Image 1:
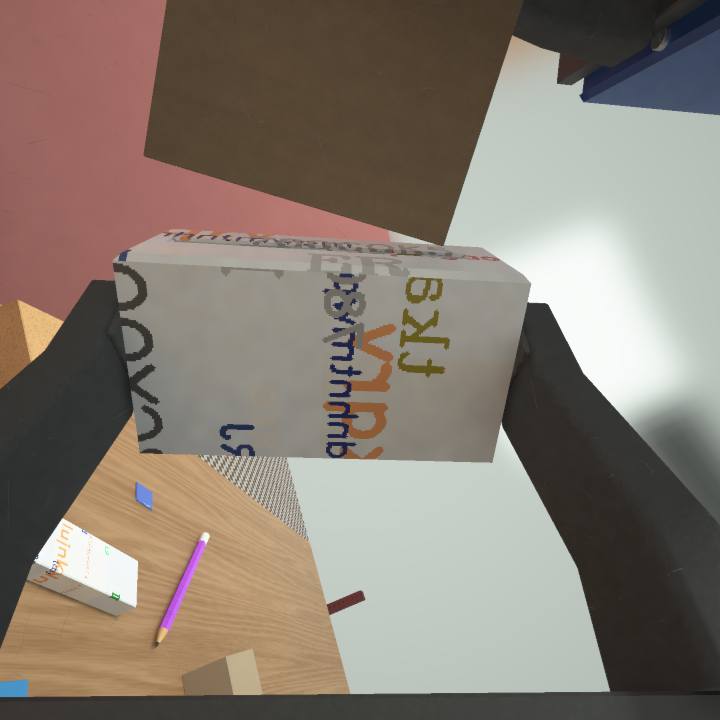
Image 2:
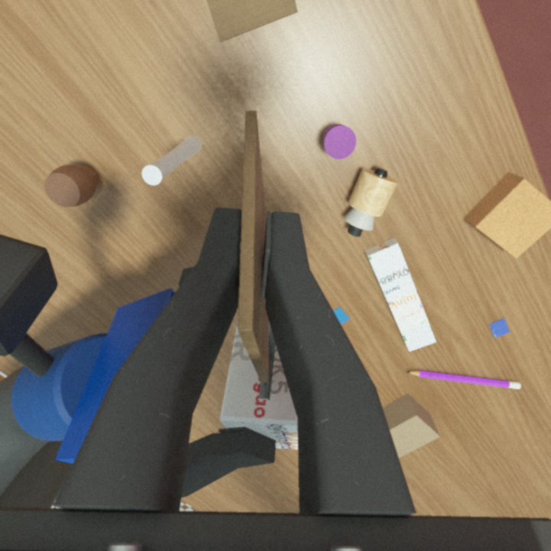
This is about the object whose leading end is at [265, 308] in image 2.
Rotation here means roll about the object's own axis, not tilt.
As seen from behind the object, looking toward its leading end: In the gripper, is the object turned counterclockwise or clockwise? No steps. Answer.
Counterclockwise
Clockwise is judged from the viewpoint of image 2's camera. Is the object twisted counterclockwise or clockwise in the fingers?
Counterclockwise
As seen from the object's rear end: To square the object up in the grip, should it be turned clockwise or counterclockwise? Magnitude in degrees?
Clockwise, 2°
